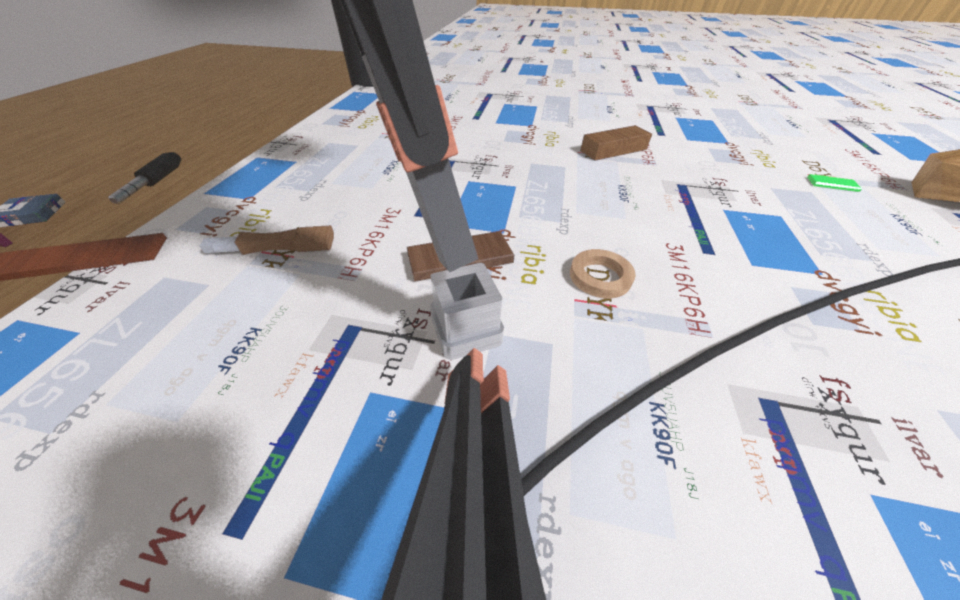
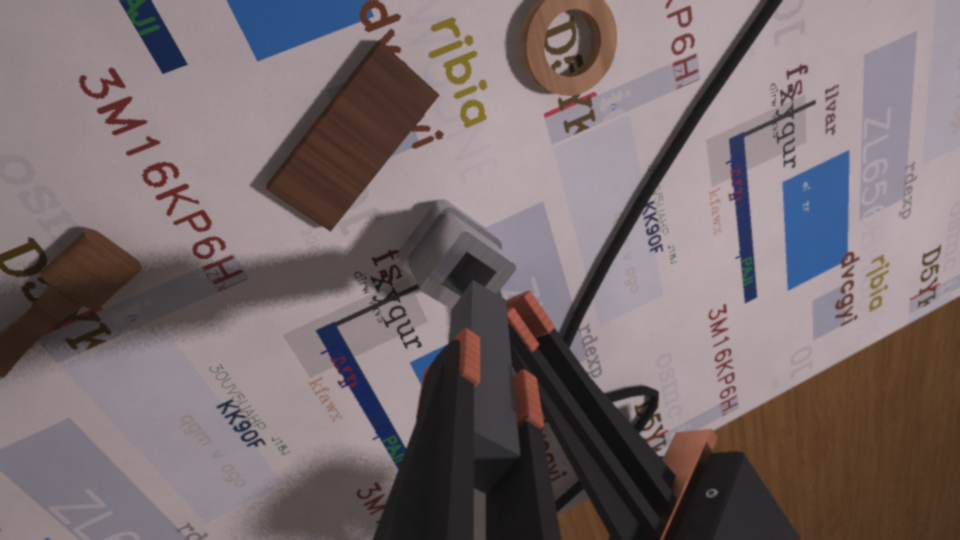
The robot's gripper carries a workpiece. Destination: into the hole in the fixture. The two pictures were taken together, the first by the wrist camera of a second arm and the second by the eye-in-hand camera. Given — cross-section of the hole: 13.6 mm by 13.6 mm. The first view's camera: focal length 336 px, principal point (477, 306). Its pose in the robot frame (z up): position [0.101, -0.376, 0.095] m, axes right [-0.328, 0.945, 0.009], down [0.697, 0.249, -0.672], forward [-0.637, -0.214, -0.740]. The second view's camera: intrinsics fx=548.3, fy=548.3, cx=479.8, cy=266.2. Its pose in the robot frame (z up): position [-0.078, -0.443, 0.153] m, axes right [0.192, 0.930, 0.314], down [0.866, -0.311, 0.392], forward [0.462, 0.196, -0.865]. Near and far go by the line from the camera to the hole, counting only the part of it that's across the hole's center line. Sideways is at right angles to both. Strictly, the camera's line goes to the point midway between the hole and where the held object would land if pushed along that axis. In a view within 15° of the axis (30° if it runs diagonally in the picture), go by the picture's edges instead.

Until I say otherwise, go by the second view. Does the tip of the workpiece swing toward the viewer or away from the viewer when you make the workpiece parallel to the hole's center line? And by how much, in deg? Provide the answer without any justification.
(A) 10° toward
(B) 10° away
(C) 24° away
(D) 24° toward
A

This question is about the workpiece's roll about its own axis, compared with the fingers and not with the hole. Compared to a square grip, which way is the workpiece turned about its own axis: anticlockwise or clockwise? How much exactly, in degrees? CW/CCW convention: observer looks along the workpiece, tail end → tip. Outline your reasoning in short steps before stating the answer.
Across its tip, its midline runs from (462, 294) to (494, 313)
Square in the fingers, that would run from (463, 293) to (493, 315)
So it's rolled about 7° anticlockwise
=> Anticlockwise, 7°

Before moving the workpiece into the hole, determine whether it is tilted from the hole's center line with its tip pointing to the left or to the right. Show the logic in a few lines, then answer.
Tip at (478, 304)
50 mm back along its center line: (477, 408)
If it were straight, that would be at (546, 403)
The difference has a component of 58.7 px to the left
At about 4.46 px/mm, that's 58.7 / 4.46 = 13.2 mm
Its tail end leans asin(13.2 / 50) = 15° that way, so its tip points to the right
=> Right

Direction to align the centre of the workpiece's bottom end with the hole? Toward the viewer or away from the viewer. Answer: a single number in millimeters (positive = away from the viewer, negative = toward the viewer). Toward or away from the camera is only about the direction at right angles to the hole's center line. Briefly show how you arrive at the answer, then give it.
The second view: tip at (478, 304), hole at (469, 278)
The first view: tip at (458, 259), hole at (465, 286)
Let g be the gap along the axis, d the offset away from the second view's camera, and s the offset to the right in the second view
s ≈ -2.5 mm
In the second view it looks 8.1 mm out along the axis: 0.51 g + 0.86 d + 0.01 s = 8.1
In the first view it looks 10.2 mm out along the axis: 0.71 g - 0.7 d - 0.03 s = 10.2
Solving: g = 14.9 mm, d = 0.6 mm
=> -0.6

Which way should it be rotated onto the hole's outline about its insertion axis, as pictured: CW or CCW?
CW

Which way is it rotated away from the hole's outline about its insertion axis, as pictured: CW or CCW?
CCW
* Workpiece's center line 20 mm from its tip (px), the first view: (441, 211)
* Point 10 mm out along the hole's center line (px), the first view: (465, 268)
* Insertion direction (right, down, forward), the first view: [-0.01, 0.67, 0.74]
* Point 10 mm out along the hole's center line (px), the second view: (479, 291)
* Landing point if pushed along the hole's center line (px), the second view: (464, 283)
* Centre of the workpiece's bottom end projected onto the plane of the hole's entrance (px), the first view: (459, 287)

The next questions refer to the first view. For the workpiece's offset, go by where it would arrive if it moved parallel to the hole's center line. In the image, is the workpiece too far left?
Yes
